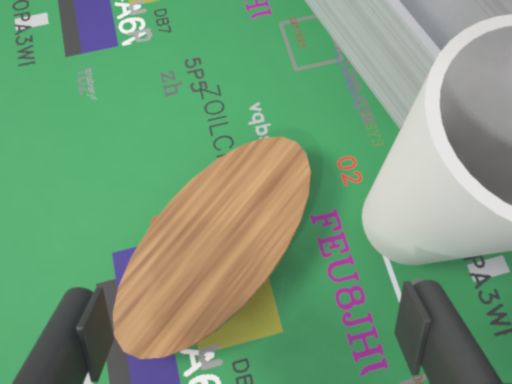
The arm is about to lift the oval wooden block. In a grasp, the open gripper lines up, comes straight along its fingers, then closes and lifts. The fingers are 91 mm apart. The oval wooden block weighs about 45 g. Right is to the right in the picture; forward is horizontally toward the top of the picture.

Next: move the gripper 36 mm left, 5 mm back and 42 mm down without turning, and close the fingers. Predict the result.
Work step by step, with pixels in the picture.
Open fingertips: (52, 329) and (277, 324)
Their height above the table: 13 mm
Way in: clear.
The fingers overlap it by 10 mm from their tips.
They meet a corner or a slope.
That's too steep for friction to hold.
Answer: It slips out of the fingers as they lift.

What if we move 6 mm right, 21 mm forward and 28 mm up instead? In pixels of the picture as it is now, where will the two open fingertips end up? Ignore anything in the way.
(105, 225) and (445, 218)

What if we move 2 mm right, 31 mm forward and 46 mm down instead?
(155, 245) and (361, 241)

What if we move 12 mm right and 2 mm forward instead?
(147, 307) and (435, 301)
